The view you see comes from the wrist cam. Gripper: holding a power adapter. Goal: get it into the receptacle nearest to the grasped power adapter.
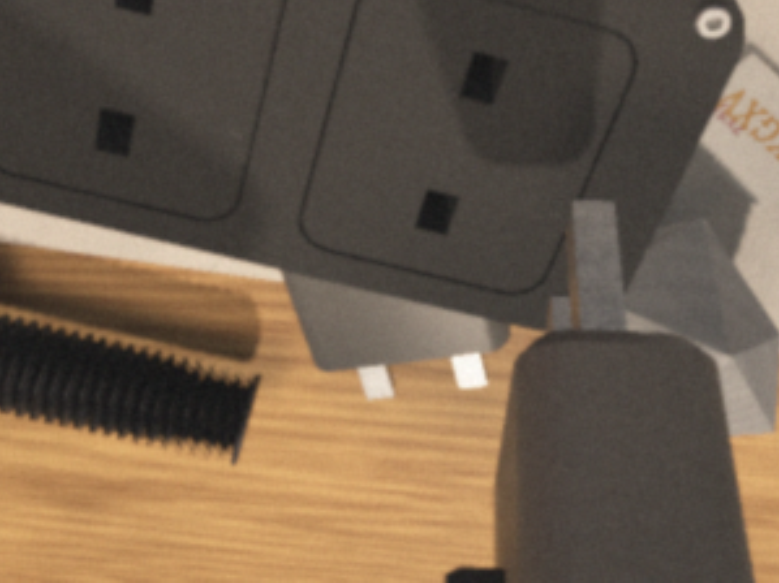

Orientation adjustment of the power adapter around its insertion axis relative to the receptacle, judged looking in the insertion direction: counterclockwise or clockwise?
clockwise
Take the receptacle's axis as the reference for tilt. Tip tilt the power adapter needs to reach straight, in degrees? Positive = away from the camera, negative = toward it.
+21.6°
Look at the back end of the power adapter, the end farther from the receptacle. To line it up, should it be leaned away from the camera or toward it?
Toward it
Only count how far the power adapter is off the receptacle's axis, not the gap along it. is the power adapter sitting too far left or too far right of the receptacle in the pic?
too far right
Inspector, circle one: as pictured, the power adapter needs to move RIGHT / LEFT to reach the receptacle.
Left
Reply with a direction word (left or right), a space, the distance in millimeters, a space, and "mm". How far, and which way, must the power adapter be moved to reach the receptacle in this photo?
left 13.2 mm
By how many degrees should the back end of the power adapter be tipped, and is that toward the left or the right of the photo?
2.0°, toward the right.
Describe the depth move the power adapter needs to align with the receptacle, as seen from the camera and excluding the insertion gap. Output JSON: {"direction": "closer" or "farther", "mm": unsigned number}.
{"direction": "closer", "mm": 1.3}
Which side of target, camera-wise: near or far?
Far.
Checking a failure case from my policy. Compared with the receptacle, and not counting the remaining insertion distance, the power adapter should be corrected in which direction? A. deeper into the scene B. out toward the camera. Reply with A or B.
B
